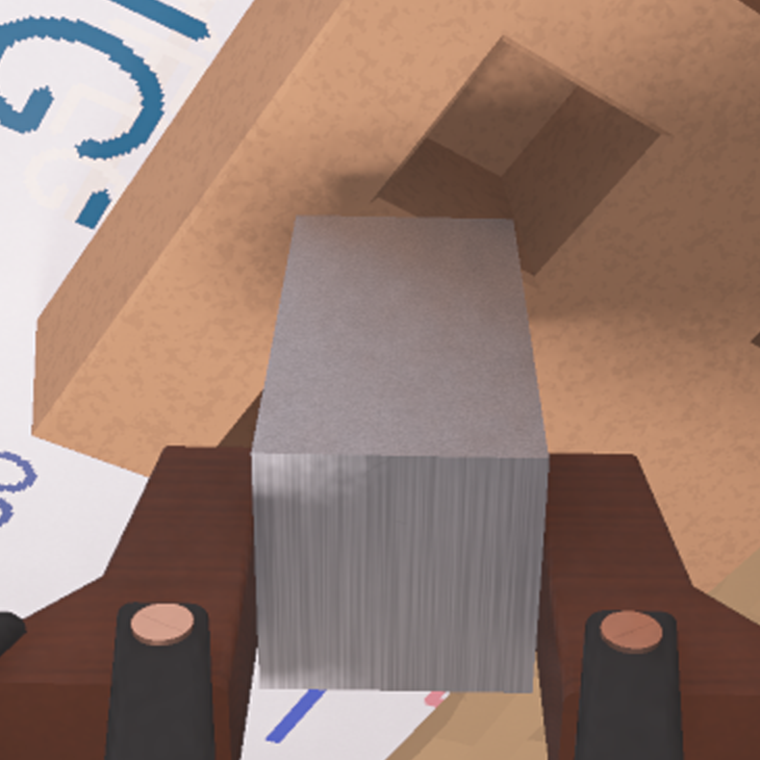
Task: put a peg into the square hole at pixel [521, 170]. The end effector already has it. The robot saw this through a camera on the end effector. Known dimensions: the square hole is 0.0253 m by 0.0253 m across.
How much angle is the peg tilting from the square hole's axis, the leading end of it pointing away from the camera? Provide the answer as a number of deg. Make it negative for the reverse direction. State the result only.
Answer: +16.5

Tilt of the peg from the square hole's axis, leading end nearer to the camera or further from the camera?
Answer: Further

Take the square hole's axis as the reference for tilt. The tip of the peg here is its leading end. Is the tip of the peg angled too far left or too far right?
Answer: Too far right

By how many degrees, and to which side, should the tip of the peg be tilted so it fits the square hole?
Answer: 4.7° to the left

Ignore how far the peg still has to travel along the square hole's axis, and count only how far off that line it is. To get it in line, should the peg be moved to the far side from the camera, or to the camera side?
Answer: To the camera side, 3.4 mm.

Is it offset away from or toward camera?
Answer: Away

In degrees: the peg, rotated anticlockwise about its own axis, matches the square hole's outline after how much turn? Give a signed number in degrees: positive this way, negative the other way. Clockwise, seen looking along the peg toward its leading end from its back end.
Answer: -33.6
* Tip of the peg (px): [402, 315]
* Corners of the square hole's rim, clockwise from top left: [504, 44], [663, 138], [536, 280], [379, 202]
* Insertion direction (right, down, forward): [-0.15, -0.67, 0.73]
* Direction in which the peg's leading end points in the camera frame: [0.00, -0.47, 0.88]
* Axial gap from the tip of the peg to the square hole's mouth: 15.9 mm
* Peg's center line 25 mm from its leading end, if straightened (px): [437, 466]
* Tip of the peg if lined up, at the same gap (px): [549, 248]
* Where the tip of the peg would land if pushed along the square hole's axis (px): [384, 234]
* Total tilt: 17.1°
